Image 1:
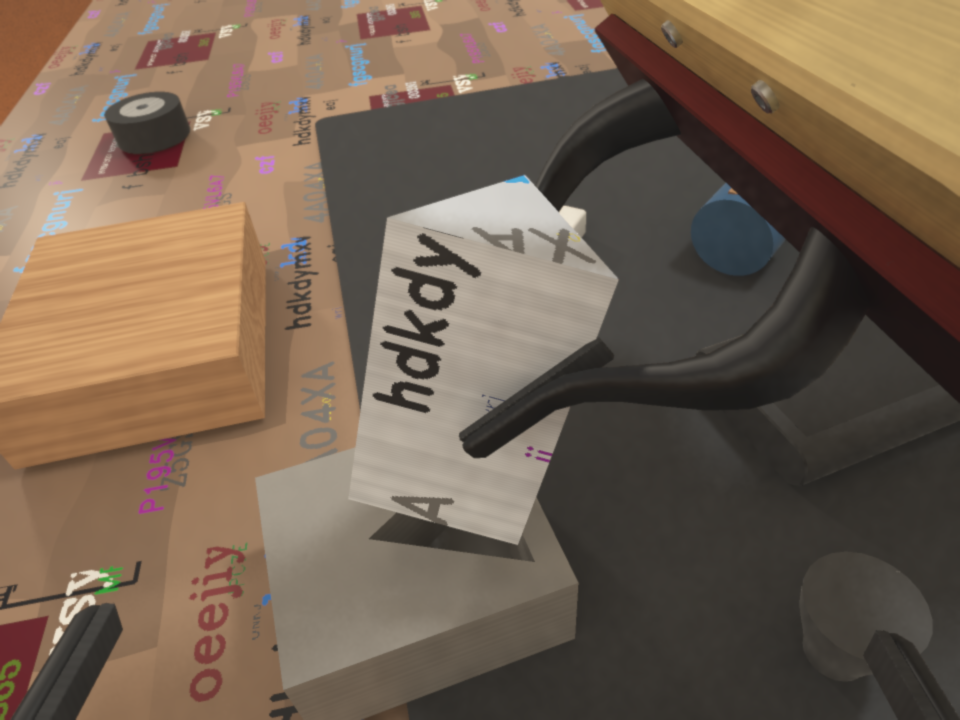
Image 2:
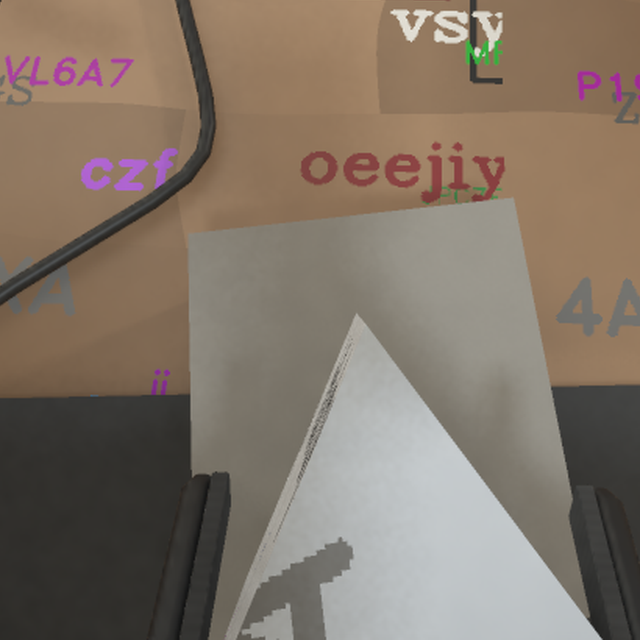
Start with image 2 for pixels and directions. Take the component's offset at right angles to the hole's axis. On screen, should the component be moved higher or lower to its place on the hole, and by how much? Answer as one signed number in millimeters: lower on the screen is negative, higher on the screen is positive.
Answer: -3.1 mm

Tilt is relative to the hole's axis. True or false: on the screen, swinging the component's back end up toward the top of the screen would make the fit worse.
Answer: False

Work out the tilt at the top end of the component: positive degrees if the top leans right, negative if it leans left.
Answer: +3°
